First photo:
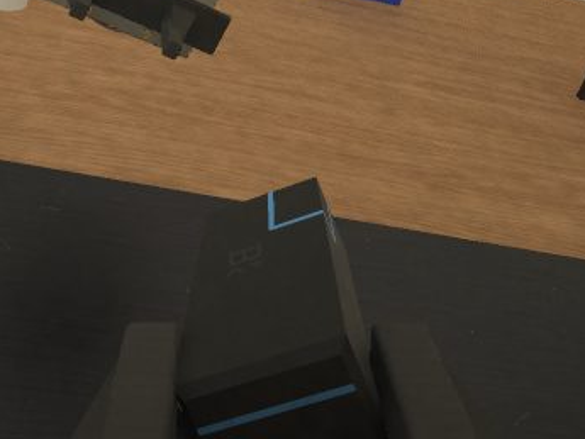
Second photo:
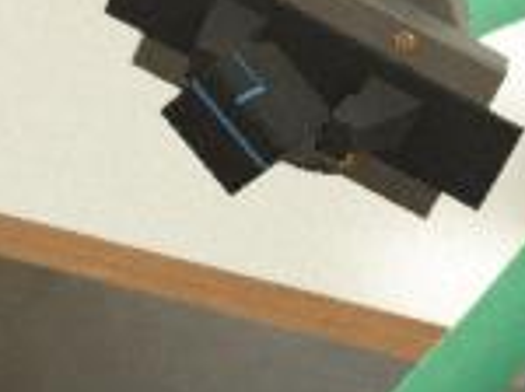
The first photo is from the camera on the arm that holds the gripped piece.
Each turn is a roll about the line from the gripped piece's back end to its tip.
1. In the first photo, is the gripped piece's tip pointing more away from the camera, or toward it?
Away
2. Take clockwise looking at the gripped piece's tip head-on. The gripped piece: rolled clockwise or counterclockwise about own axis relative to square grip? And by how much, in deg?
Clockwise, 22.0 degrees
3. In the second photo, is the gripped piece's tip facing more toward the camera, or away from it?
Toward
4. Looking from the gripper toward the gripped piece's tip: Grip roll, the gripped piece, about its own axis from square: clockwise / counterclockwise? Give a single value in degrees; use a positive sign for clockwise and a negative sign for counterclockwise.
-22.0
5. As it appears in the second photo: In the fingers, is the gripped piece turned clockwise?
Yes
